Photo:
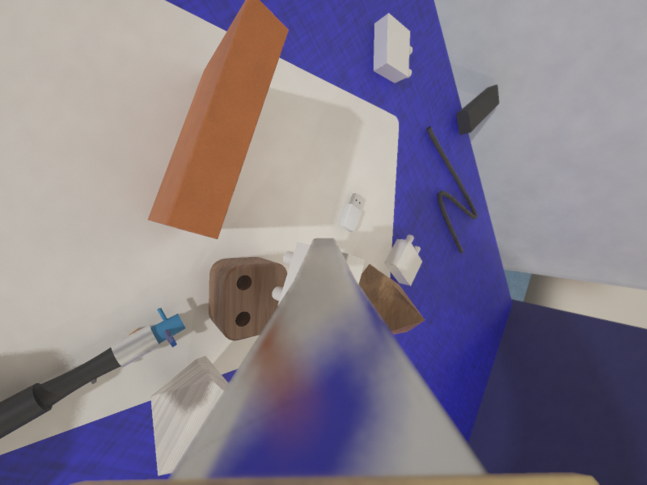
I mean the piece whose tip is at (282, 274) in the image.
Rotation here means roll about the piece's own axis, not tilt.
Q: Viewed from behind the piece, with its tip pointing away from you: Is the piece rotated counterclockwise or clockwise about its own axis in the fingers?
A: clockwise

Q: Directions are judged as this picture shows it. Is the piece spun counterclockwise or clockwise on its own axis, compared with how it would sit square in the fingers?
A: clockwise

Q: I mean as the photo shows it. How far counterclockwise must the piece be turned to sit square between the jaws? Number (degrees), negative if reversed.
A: 26

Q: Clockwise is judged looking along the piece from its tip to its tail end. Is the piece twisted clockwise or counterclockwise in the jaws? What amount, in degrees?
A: 26° counterclockwise
